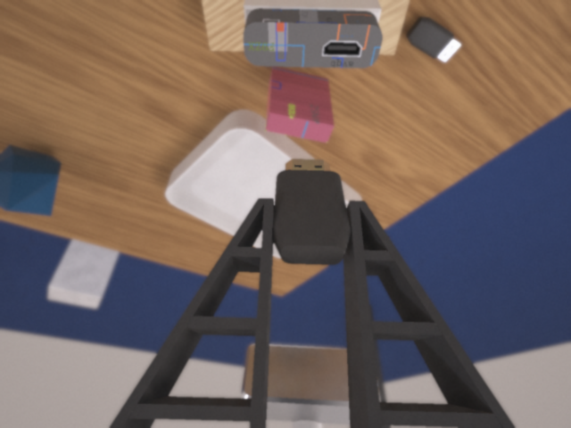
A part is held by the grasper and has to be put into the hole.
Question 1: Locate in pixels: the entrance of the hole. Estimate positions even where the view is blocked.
(342,48)
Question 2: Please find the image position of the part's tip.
(307,164)
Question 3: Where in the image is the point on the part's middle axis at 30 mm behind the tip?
(310,232)
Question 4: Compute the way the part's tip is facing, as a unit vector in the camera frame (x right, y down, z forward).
[0.02, -0.68, 0.73]
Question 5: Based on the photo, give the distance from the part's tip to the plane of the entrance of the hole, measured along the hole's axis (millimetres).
55.3 mm
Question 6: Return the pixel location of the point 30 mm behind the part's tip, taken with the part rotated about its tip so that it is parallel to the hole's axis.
(310,244)
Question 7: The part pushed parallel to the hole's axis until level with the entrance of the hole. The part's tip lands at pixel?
(303,74)
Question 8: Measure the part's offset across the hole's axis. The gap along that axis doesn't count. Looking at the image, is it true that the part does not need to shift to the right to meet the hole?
No
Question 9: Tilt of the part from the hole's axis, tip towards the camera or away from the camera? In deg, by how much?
Away, 9 degrees
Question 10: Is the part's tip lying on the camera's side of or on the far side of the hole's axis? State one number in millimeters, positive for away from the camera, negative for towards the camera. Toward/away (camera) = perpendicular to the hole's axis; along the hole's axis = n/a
7.4
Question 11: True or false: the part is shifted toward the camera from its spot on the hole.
False
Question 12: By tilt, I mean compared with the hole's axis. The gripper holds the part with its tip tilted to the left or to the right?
The tip is tilted to the left.
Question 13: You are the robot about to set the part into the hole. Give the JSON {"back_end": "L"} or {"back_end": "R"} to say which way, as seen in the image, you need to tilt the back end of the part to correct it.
{"back_end": "L"}
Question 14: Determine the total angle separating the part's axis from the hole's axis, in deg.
9 degrees
